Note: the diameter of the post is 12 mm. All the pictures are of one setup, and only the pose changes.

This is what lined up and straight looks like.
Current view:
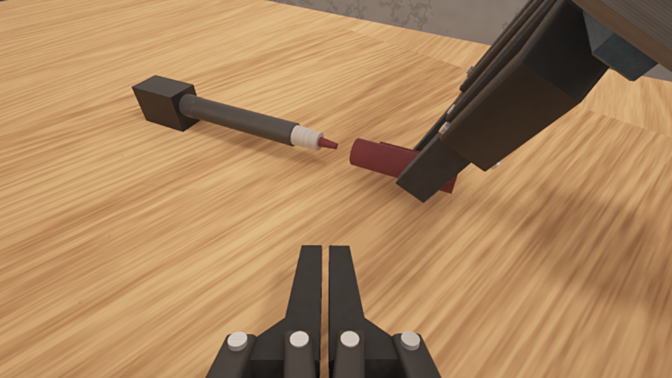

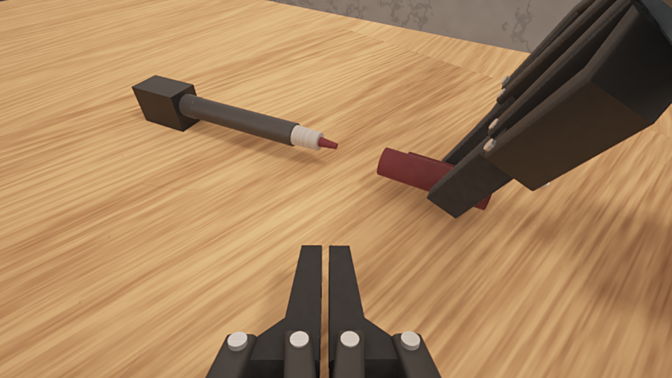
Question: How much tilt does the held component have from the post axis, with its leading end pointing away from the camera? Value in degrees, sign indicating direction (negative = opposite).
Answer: -1

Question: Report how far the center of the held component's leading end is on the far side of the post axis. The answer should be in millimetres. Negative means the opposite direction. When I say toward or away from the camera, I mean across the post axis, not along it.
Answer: -3

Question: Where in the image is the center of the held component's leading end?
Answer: (381, 160)

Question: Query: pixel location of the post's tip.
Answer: (336, 146)

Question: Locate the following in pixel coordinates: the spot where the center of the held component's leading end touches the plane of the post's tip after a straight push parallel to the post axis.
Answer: (334, 147)

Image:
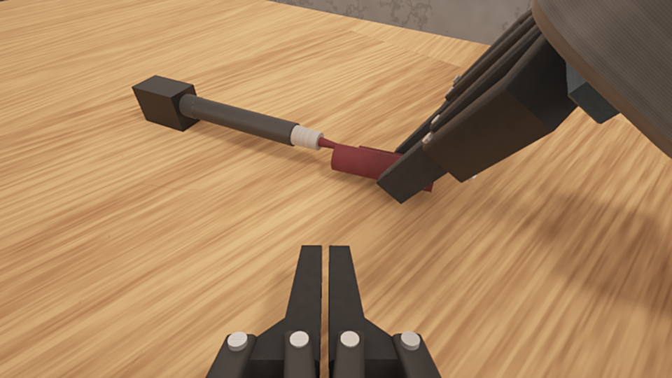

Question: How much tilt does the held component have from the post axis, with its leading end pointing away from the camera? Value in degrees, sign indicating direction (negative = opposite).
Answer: -4

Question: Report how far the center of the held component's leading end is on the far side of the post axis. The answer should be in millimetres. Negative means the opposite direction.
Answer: 0

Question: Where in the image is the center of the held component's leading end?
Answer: (335, 156)

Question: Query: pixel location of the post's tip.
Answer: (336, 146)

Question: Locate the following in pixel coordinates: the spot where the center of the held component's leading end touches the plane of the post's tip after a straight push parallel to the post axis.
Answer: (333, 156)

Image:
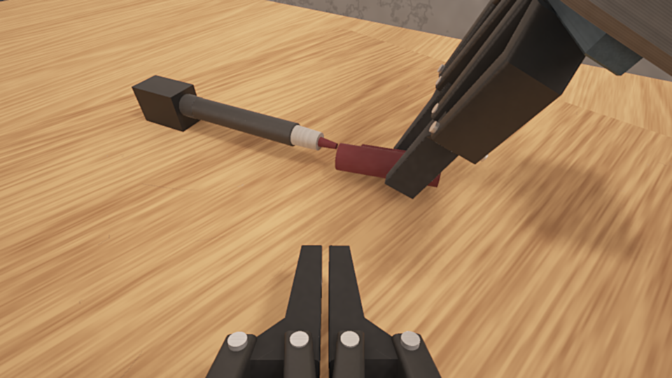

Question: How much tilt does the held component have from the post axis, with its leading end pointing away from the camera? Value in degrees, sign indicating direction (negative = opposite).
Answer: -8

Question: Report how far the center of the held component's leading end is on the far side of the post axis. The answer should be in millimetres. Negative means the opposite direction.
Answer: -1

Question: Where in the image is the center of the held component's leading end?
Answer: (338, 156)

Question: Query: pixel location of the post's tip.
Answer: (336, 146)

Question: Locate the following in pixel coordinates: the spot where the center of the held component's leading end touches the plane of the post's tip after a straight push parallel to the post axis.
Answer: (333, 155)
